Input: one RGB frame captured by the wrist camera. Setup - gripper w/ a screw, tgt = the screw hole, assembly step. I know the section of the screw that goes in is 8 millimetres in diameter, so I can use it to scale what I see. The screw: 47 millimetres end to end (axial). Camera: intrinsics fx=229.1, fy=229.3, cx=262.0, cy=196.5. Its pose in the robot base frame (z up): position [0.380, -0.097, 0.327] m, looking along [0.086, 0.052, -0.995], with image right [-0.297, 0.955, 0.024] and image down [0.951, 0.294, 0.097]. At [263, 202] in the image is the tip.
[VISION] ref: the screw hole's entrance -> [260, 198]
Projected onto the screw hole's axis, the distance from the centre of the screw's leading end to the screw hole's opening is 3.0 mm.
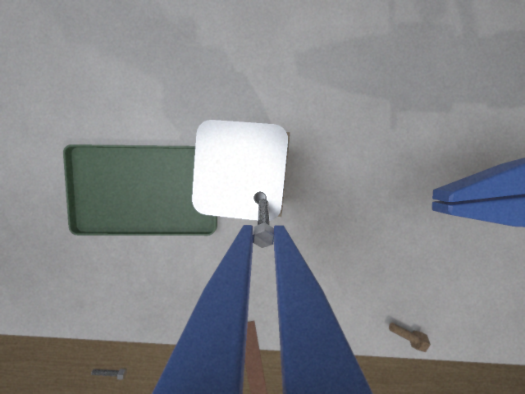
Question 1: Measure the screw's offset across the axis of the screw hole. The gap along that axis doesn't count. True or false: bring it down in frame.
False
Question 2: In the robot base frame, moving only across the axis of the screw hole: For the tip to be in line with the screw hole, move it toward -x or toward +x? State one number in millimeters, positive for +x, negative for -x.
-2.5
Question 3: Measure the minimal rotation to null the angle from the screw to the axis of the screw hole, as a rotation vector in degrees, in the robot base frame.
[12, -19, -3]
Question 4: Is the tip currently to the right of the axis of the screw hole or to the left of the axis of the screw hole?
right
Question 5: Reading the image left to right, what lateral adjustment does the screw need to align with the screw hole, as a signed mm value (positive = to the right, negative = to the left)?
-3.2 mm
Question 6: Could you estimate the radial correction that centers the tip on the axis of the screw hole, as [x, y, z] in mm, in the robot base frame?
[-2.5, -4.0, -0.5]
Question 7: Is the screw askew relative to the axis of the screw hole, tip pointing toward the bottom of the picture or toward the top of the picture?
up
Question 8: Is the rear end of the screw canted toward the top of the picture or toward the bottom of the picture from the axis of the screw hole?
down
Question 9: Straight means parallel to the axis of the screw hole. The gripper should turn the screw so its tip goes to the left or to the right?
So the tip goes to the right.
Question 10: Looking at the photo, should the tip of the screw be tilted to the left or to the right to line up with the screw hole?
To the right.
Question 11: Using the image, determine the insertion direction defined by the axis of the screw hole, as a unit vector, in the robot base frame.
[-0.03, 0.13, -0.99]
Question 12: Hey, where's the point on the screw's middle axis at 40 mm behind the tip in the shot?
[263, 232]
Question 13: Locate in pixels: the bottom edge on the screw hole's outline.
[260, 203]
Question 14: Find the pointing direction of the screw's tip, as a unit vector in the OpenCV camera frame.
[0.01, -0.44, 0.90]
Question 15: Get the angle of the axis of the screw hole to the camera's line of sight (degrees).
8°
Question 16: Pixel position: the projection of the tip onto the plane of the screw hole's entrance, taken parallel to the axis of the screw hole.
[263, 202]
